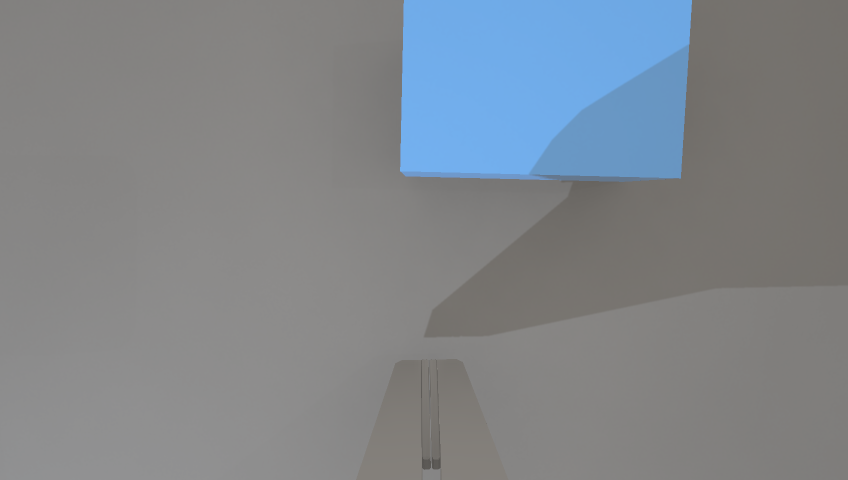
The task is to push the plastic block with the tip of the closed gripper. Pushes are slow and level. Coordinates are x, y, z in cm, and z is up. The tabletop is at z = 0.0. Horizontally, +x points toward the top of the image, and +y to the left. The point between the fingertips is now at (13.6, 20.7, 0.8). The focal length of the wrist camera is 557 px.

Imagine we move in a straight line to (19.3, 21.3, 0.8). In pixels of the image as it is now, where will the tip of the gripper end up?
(407, 128)

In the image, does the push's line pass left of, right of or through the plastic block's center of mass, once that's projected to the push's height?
Left of it

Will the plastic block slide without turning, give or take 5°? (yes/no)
no

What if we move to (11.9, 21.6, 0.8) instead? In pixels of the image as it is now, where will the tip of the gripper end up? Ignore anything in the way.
(394, 432)
